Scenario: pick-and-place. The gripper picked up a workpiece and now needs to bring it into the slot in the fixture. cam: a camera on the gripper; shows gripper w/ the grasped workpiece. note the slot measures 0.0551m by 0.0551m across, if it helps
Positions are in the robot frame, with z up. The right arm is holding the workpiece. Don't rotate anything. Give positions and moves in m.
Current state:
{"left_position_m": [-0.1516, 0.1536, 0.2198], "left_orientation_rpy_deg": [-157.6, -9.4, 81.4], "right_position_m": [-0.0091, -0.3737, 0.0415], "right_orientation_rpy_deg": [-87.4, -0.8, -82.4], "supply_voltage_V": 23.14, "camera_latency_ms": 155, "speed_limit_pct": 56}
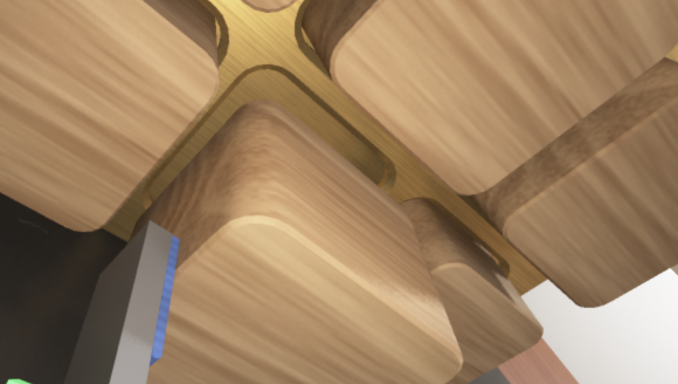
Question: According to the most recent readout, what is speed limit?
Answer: 56%
